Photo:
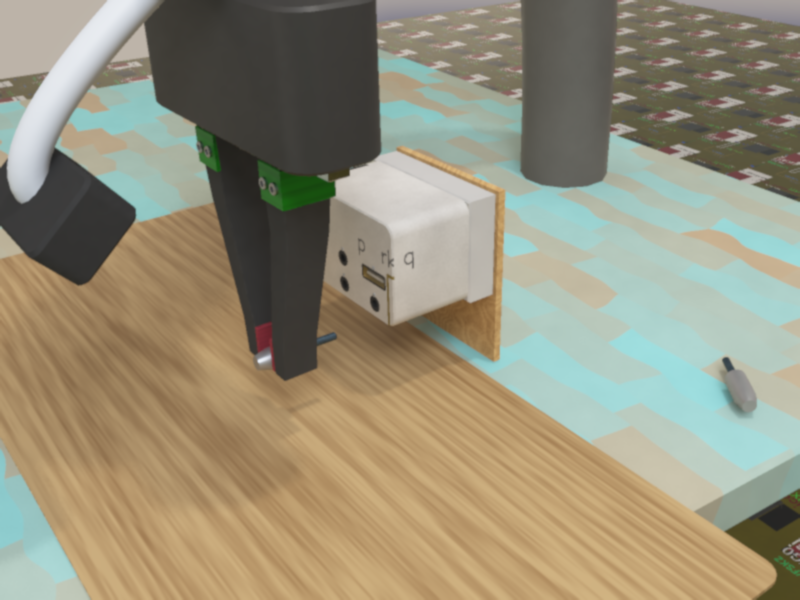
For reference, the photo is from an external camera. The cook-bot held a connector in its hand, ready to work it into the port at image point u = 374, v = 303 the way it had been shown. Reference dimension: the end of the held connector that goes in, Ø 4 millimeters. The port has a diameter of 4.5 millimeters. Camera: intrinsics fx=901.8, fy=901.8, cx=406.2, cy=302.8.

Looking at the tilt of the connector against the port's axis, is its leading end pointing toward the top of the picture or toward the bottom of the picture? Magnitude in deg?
down, 1.1°
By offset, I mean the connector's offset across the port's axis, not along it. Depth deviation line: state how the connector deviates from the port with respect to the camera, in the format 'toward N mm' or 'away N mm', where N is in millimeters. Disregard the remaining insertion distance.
away 4.9 mm
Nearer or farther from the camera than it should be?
farther
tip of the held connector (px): (335, 335)
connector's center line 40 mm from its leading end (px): (261, 361)
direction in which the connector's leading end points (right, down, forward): [0.82, -0.29, 0.49]
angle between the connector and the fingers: 90.0°
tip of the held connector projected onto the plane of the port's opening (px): (375, 320)
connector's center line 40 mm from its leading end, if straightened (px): (262, 362)
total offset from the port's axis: 9.3 mm
